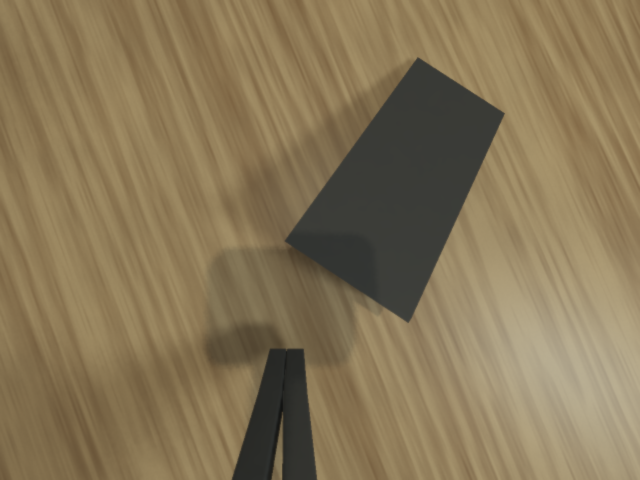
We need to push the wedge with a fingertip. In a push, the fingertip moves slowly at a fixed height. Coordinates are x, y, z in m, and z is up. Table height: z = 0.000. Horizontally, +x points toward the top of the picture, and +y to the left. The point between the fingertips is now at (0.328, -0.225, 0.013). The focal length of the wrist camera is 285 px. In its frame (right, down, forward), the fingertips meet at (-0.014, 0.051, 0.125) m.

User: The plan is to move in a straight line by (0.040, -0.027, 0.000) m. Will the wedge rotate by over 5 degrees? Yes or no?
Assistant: No

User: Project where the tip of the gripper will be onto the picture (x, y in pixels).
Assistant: (348, 263)

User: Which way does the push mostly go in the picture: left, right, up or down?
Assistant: up

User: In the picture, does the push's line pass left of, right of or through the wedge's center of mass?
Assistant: Through it
